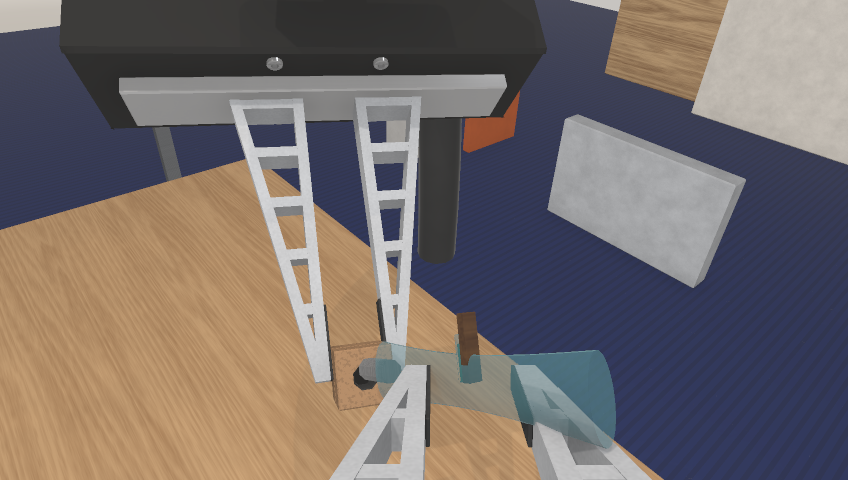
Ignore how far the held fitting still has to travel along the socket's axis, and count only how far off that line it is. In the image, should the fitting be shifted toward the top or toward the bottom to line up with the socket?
Toward the bottom
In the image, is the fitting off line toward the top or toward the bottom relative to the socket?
Toward the top
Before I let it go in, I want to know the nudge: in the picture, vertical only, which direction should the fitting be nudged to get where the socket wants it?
Down
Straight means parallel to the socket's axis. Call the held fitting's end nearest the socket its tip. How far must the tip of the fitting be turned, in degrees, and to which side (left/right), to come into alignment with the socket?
20 degrees, right
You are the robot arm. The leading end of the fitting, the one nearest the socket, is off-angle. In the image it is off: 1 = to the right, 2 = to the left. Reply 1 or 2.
2
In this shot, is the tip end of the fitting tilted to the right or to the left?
It's tilted to the left.
